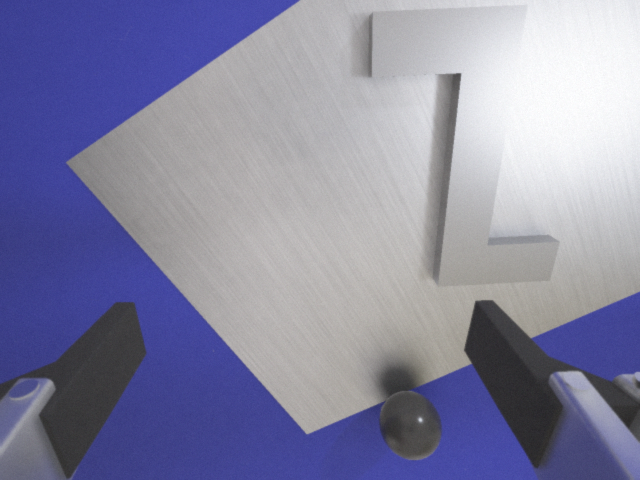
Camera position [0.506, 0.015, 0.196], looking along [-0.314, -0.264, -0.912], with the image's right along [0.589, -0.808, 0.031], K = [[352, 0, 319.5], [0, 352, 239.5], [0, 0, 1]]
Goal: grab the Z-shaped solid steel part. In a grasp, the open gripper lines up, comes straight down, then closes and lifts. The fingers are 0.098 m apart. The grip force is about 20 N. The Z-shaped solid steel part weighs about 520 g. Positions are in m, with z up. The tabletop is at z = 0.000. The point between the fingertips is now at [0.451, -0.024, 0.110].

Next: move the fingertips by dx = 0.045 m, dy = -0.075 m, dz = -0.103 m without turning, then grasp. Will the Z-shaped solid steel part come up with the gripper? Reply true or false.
true

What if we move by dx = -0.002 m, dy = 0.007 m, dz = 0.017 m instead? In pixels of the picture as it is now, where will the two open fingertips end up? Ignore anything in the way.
[81, 367] and [472, 363]

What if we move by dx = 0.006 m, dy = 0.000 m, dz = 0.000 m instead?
[150, 314] and [484, 312]

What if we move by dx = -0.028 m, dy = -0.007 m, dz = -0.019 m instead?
[148, 355] and [407, 352]

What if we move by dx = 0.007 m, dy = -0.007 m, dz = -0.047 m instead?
[212, 251] and [446, 251]

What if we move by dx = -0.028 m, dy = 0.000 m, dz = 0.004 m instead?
[96, 397] and [410, 393]

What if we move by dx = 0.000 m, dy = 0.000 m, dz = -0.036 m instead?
[180, 270] and [431, 269]

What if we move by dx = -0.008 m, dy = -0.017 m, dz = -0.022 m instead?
[201, 326] and [461, 324]
